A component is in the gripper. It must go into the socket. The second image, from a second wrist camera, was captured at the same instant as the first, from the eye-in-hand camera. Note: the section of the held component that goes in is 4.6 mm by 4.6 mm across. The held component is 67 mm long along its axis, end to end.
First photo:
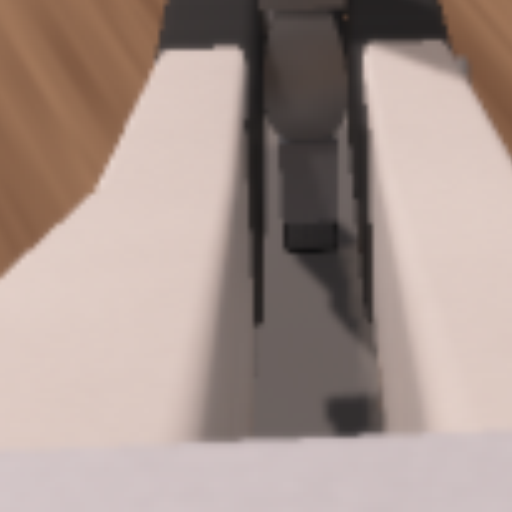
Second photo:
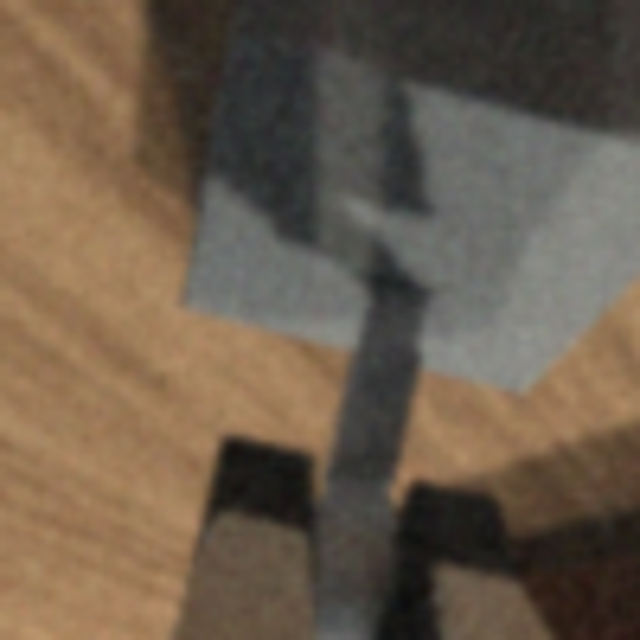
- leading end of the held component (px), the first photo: (310, 231)
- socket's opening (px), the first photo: (310, 232)
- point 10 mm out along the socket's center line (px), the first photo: (308, 164)
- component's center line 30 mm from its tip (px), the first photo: (302, 8)
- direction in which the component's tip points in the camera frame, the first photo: [0.00, 0.66, 0.75]
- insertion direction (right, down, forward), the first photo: [0.00, 0.66, 0.75]
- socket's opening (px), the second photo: (400, 290)
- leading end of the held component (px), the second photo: (399, 291)
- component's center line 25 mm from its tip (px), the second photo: (336, 578)
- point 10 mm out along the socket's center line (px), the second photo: (375, 404)
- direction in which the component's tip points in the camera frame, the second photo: [0.21, -0.98, 0.06]
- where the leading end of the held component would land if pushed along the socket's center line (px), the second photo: (400, 290)
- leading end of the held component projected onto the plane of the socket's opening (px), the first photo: (310, 232)

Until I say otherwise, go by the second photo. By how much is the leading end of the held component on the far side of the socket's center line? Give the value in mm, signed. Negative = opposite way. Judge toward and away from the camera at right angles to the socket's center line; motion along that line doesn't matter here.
0.0

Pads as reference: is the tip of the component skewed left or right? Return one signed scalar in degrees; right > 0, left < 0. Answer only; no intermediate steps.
0

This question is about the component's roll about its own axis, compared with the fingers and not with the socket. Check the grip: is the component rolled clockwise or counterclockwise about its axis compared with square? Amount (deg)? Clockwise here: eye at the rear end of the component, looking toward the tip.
Hard to tell from this view: probably between 21° clockwise and 13° counterclockwise. I'd look again from closer, or from another side.

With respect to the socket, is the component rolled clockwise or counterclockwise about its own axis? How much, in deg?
Hard to tell from this view: somewhere between 21° clockwise and 13° counterclockwise. A closer look or another angle would help.
